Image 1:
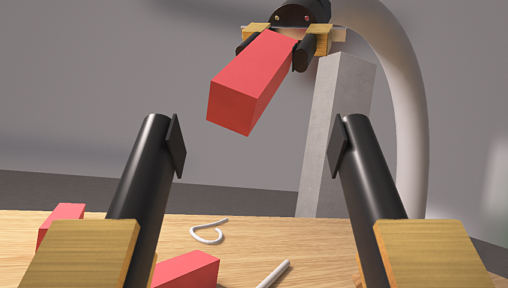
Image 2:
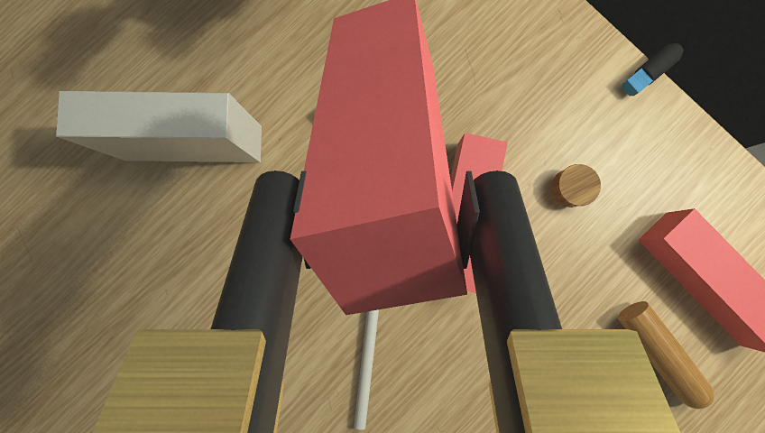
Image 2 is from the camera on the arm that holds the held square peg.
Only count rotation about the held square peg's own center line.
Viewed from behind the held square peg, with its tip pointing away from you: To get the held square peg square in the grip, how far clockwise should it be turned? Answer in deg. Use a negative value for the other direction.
18
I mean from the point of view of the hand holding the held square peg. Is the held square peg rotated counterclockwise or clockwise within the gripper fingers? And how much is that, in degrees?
18° counterclockwise
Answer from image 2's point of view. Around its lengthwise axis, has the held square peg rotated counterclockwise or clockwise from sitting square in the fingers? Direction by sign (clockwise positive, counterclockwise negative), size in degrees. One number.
-18
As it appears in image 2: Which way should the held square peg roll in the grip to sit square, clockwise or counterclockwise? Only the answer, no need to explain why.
Clockwise
